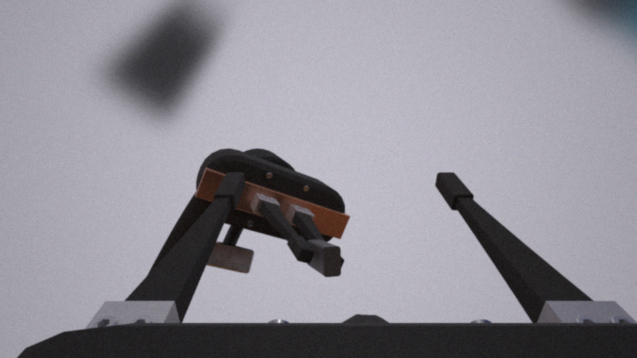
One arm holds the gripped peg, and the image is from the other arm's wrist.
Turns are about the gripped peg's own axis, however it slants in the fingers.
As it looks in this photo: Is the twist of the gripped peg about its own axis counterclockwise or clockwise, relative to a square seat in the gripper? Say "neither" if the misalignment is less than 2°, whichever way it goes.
Counterclockwise

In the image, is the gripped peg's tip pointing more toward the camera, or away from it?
Toward

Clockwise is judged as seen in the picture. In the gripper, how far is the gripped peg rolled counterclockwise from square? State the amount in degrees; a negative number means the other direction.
18

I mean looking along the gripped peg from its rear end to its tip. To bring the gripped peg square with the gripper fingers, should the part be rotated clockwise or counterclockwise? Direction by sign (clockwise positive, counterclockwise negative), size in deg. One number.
-18

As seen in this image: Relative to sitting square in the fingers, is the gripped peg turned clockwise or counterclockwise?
Counterclockwise
